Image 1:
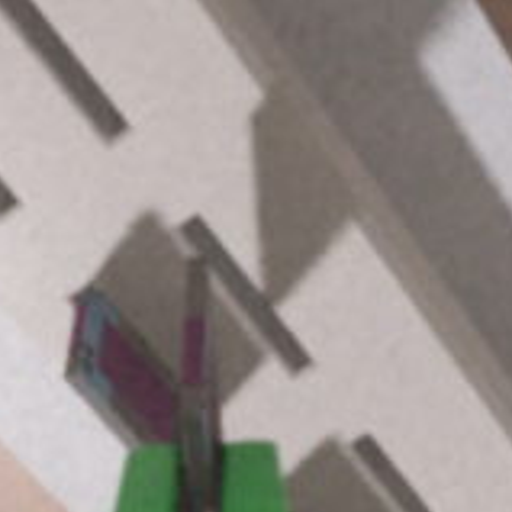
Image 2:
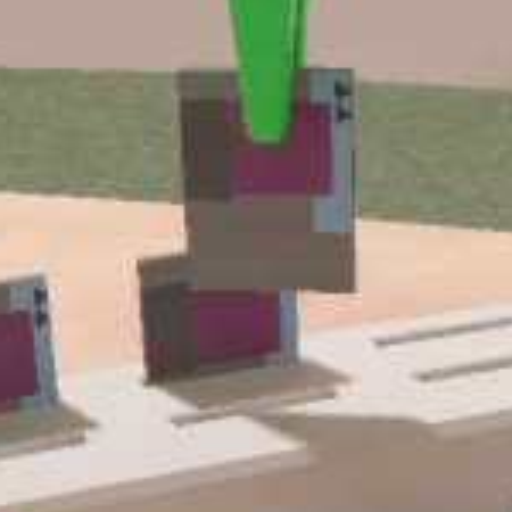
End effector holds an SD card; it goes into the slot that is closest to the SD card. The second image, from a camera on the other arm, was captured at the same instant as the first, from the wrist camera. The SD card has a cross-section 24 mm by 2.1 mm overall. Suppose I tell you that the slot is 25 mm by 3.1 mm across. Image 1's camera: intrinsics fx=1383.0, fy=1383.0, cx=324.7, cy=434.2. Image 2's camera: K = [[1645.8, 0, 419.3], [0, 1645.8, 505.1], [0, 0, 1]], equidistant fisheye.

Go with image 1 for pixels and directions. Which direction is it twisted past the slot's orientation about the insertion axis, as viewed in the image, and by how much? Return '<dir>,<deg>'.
clockwise,31

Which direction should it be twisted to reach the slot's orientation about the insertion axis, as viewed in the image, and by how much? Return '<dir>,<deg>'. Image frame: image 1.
counterclockwise,31

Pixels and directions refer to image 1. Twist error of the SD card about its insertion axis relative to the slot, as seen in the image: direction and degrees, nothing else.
clockwise 31°

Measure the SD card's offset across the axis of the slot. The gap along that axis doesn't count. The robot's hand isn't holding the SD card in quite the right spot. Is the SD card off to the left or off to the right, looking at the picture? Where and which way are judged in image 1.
It's off to the left.

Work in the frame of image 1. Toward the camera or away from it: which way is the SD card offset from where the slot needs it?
Toward

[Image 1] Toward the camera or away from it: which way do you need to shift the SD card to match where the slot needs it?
Away

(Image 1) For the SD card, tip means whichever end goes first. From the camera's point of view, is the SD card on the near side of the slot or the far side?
The near side.
